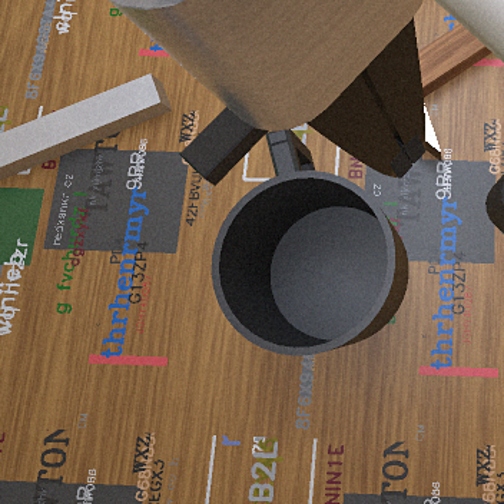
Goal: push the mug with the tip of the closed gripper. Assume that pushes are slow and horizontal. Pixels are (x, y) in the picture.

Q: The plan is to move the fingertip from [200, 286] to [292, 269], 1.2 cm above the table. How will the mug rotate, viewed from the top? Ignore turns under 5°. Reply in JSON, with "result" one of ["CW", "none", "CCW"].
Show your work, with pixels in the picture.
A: In the picture, it goes mostly right.
The center of mass is at [322, 257]. Projected to the push's height, it's at [331, 260].
The push's line passes through the center of mass.
Pushing right, through the center of mass, slides it with almost no turn.
Answer: {"result": "none"}
